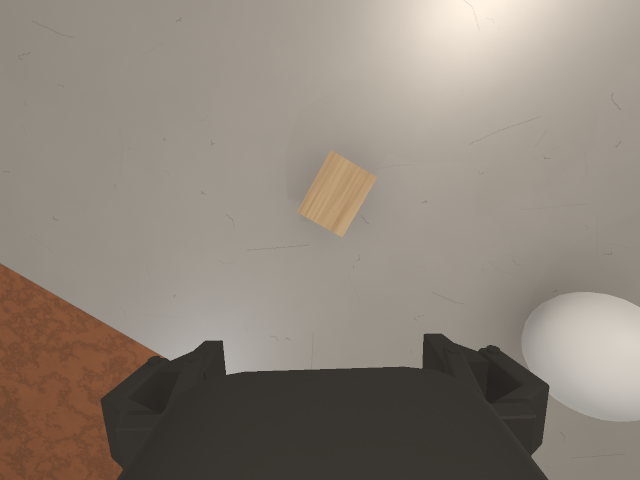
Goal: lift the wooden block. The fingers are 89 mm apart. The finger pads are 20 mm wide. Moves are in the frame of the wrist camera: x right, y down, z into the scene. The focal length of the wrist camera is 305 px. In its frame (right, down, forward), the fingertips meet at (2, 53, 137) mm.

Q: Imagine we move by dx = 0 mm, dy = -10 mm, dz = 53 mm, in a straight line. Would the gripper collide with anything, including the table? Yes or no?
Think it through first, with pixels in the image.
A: Path of the gripper's tip: (323, 357) to (322, 308)
Height above the table: 71 mm to 18 mm
Nothing is in the way.
Answer: No
